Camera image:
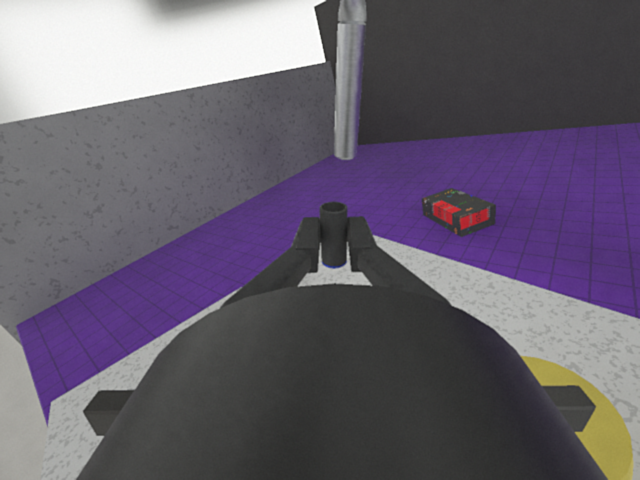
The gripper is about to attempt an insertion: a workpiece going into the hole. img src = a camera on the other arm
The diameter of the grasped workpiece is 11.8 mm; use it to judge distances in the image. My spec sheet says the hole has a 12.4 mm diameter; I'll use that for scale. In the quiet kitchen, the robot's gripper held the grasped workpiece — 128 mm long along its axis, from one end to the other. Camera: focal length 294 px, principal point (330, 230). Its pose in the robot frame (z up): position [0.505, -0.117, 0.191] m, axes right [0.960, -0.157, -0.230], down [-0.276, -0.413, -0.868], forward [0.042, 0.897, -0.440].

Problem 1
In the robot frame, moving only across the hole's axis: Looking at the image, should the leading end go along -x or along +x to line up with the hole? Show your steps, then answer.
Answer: Move right ≈ -6.2 mm, along [0.96, -0.18, -0.21]
Move farther from the camera ≈ -11.4 mm, along [0.19, 0.98, 0.02]
x: -6.2 × 0.96 + -11.4 × 0.19 = -8.1 mm
Answer: -x
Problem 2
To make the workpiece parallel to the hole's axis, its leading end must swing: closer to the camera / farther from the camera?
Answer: closer
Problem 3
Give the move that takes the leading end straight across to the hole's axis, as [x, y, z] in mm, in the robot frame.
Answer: [-8.1, -10.1, 1.1]
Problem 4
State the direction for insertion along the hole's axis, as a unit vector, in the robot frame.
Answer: [-0.21, 0.06, -0.98]
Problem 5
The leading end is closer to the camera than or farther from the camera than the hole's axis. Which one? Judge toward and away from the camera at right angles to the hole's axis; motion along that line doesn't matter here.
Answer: farther
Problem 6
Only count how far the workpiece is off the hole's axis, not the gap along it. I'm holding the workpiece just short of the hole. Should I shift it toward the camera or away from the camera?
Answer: I should shift it toward the camera.
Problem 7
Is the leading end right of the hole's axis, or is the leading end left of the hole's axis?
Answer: right
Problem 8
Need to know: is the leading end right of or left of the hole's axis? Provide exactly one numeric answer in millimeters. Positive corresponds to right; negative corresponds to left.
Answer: 6.2
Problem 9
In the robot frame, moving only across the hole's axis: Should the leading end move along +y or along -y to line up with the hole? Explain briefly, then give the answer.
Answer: Move right ≈ -6.2 mm, along [0.96, -0.18, -0.21]
Move farther from the camera ≈ -11.4 mm, along [0.19, 0.98, 0.02]
y: -6.2 × -0.18 + -11.4 × 0.98 = -10.1 mm
Answer: -y
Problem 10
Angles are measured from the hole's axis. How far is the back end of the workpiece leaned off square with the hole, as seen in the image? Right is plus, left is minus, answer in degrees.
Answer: 2°
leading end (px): (345, 156)
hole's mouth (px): (333, 206)
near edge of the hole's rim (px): (333, 211)
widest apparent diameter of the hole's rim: 24 px
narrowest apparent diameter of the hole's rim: 10 px
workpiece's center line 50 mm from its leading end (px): (351, 43)
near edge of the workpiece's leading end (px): (345, 159)
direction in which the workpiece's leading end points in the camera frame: [-0.02, 0.84, 0.55]
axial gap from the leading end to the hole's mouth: 23.5 mm
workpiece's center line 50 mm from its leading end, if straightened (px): (345, 43)
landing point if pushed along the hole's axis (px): (344, 198)
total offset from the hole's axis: 13.0 mm
